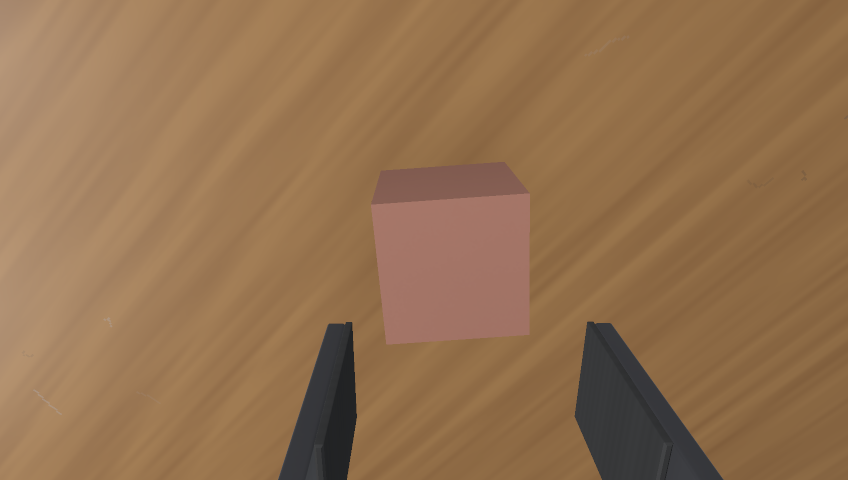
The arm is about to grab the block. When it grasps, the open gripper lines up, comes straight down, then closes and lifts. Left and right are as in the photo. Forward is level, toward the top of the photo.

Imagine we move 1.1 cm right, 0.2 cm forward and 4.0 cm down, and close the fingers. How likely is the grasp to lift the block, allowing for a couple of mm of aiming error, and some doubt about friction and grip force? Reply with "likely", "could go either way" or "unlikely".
unlikely

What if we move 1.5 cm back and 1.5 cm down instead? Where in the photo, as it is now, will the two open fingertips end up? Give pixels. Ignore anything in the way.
[365, 386] and [553, 385]

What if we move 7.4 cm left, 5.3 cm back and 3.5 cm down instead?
[122, 457] and [271, 456]
